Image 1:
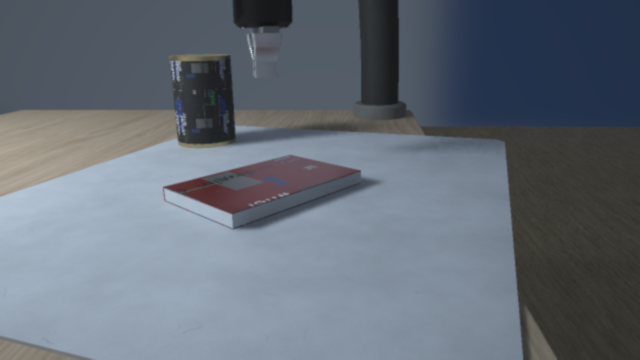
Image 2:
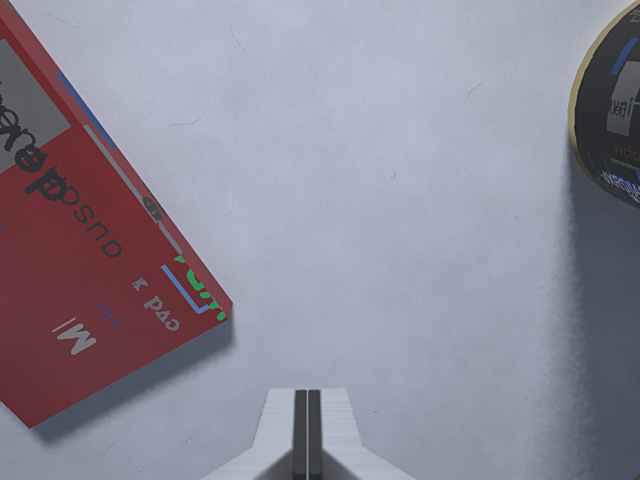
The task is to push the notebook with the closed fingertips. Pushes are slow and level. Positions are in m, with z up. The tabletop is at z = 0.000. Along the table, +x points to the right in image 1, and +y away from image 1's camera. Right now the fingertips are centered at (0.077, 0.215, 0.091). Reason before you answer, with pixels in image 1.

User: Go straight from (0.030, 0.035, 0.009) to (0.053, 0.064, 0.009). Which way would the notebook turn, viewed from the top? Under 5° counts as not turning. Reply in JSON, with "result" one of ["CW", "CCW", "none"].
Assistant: Center of mass: (266, 185)
Path: (180, 211) to (220, 198)
The line of the push goes through the center of mass.
That leaves almost no lever to turn it.
Answer: {"result": "none"}
